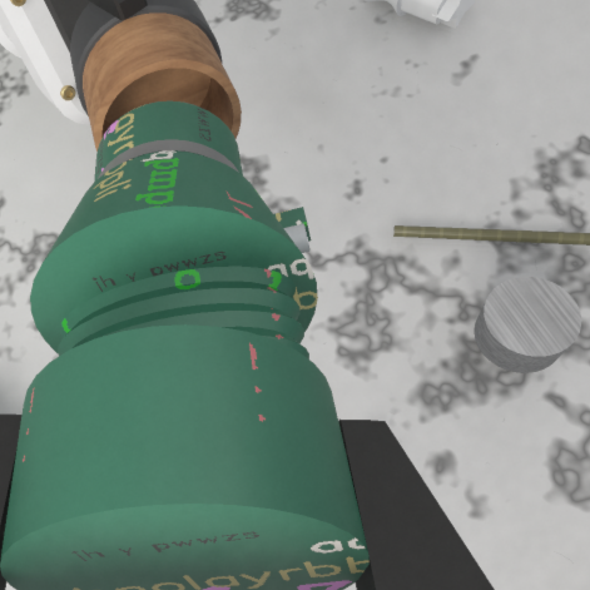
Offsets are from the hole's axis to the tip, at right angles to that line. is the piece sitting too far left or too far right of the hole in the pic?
too far left
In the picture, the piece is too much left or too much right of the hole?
Too much left
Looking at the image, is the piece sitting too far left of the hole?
Yes
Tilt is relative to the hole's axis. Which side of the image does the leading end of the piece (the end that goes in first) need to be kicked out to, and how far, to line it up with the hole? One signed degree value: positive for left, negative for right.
10°
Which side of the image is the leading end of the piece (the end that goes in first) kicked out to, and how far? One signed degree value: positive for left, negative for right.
-10°
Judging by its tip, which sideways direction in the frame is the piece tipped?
Right
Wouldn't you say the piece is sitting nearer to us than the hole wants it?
Yes
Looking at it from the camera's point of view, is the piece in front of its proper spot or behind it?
front
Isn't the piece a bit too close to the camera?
Yes
